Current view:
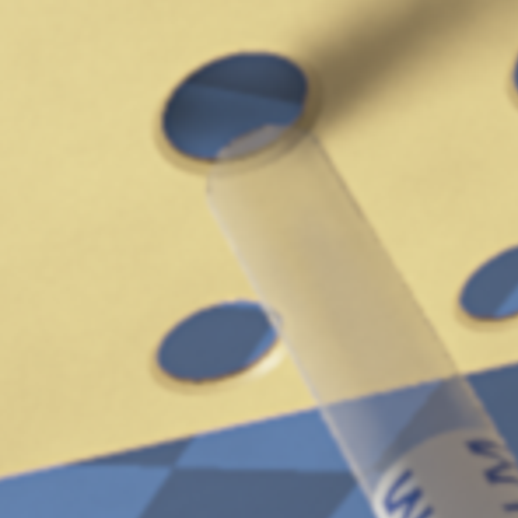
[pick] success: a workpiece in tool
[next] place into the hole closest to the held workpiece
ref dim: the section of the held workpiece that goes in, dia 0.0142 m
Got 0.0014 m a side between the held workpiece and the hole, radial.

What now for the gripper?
Tilt the workpiece's back end 5° left and 4° away from the camera, pivoting on its leading end. Move the workpiece 3.6 mm toward the camera. Then slide it straight in.
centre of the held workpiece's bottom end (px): x=263, y=171
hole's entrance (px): x=239, y=114
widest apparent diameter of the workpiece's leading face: 116 px
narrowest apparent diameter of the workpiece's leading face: 82 px
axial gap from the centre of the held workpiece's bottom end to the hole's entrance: 5.5 mm
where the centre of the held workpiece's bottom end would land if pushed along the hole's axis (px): x=247, y=135
